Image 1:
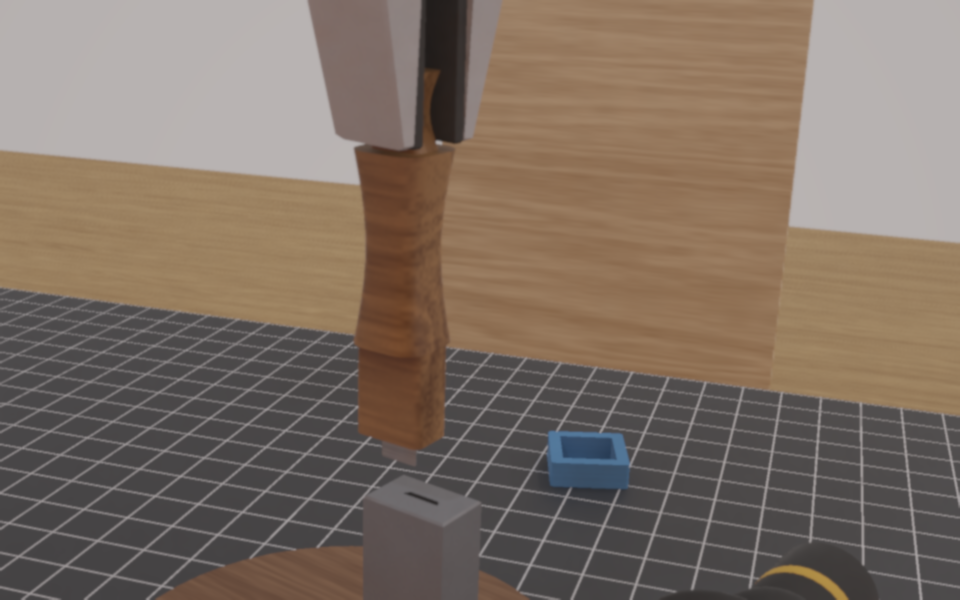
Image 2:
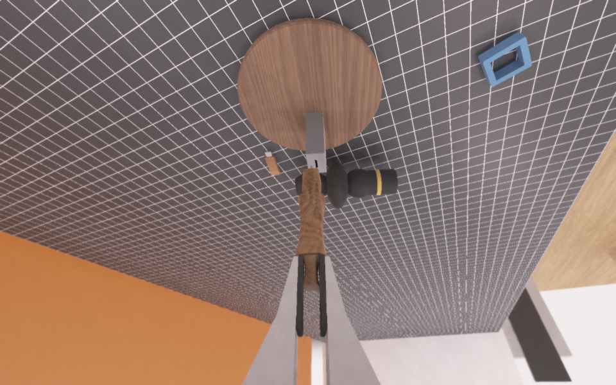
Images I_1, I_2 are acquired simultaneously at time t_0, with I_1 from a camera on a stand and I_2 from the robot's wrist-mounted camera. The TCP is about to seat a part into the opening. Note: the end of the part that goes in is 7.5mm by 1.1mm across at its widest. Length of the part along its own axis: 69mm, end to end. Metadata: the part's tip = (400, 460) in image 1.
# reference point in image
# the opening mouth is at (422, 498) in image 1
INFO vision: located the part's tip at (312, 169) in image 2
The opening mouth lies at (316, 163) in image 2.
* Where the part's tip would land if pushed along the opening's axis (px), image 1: (400, 497)
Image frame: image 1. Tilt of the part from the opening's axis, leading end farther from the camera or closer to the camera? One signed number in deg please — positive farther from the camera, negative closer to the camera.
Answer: 0
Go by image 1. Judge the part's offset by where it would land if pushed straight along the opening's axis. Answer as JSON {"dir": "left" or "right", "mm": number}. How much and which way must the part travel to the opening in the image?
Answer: {"dir": "right", "mm": 4}
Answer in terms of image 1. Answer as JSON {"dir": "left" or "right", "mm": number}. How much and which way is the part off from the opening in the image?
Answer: {"dir": "left", "mm": 4}
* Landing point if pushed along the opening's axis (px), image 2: (312, 160)
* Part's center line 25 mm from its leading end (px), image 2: (311, 203)
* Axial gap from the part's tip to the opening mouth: 7 mm
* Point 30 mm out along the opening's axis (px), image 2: (316, 203)
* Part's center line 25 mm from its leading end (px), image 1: (402, 327)
